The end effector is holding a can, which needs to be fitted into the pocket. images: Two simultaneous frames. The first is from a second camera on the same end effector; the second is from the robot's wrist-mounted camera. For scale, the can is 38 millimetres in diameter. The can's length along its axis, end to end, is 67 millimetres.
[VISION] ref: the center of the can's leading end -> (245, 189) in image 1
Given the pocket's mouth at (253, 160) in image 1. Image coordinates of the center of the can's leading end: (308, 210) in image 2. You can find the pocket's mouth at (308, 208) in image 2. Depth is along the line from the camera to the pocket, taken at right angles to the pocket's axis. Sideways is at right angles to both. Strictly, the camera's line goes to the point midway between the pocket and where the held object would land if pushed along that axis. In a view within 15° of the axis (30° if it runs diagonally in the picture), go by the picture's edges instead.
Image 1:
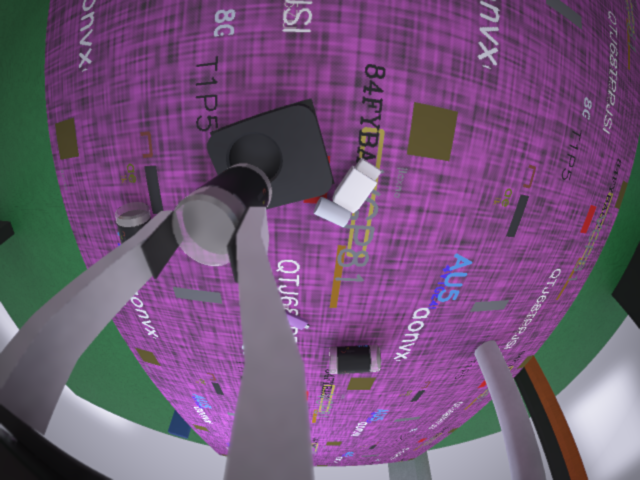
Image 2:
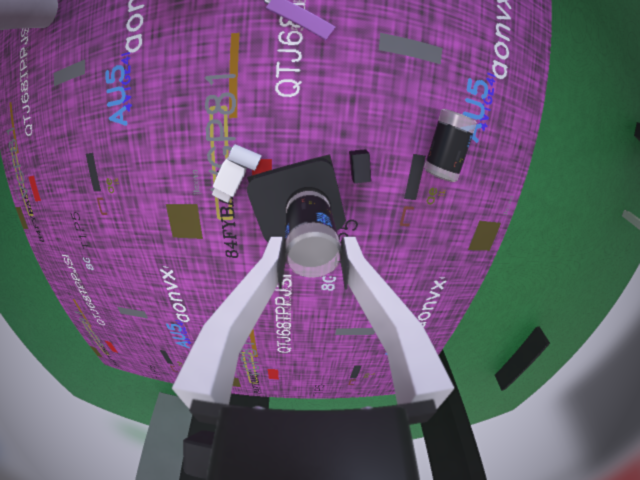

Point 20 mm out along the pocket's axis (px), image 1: (248, 168)
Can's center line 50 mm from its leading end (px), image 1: (217, 219)
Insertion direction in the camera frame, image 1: [0.00, -0.57, 0.82]
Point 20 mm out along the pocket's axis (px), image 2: (308, 216)
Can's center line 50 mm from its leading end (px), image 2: (312, 243)
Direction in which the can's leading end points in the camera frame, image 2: [-0.07, -0.56, 0.83]
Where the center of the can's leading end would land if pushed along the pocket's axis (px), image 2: (308, 198)
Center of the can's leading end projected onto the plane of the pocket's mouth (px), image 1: (254, 173)
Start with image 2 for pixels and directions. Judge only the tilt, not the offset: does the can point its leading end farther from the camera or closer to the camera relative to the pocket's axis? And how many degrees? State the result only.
Closer, 6°
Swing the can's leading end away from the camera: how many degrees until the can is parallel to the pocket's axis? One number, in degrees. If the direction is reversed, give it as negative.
6
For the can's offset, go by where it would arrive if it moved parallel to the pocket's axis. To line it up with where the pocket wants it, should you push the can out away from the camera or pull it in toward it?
Push out
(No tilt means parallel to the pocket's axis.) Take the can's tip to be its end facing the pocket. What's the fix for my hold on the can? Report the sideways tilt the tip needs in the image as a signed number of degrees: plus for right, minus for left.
4°
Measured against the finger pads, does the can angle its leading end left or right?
Left
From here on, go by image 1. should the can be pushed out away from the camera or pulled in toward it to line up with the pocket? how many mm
pulled in toward the camera, 9 mm
